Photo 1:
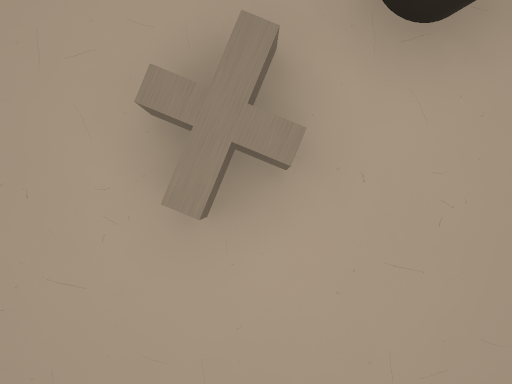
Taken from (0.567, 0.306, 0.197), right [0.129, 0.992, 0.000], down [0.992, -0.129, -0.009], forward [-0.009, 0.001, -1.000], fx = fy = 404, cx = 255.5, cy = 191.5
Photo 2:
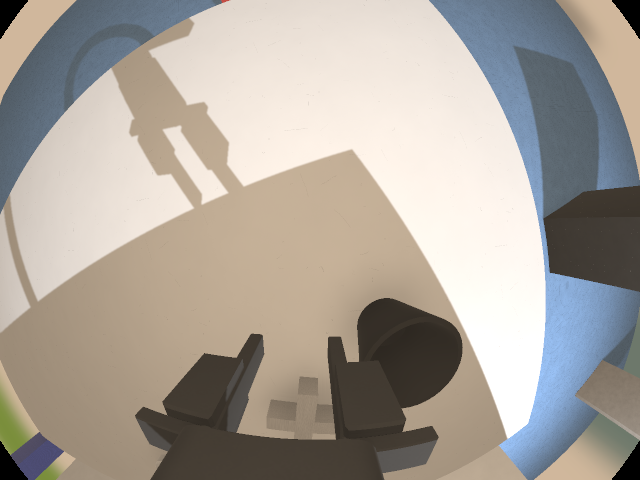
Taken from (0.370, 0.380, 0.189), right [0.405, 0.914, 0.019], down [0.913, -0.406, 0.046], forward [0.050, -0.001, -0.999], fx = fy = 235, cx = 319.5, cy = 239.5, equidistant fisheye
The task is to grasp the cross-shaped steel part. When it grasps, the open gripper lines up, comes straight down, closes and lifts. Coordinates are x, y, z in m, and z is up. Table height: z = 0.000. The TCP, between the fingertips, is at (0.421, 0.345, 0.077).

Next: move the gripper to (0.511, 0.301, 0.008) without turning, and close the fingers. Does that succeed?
Yes.

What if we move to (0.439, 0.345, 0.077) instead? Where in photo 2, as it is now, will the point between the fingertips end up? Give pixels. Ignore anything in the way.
(309, 370)

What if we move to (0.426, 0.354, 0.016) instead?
(314, 309)

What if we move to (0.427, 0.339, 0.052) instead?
(294, 337)

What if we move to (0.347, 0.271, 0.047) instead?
(163, 264)

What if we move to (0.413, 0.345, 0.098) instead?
(283, 352)

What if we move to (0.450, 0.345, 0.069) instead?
(317, 376)

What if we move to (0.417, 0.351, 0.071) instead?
(303, 330)
